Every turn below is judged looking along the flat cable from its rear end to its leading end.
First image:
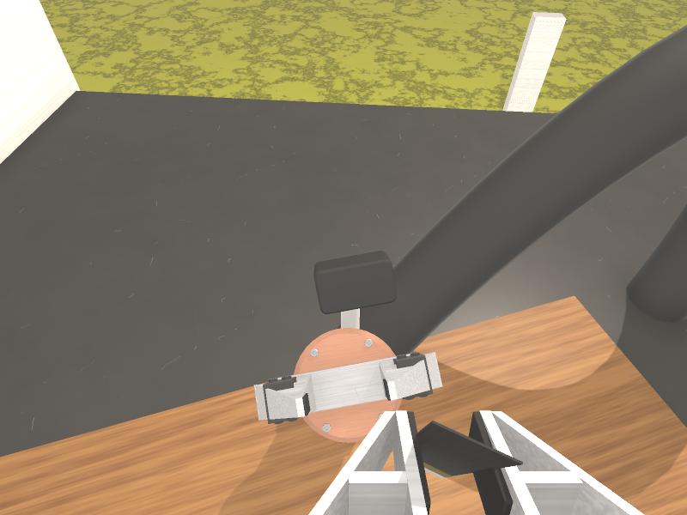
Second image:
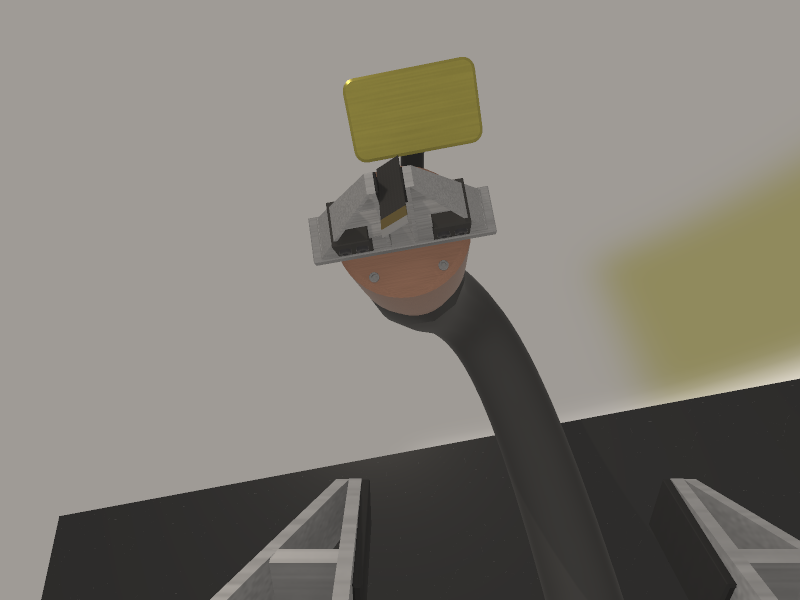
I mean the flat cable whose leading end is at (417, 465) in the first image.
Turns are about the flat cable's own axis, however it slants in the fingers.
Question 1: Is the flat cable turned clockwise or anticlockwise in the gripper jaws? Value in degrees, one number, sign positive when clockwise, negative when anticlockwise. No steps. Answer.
24.5
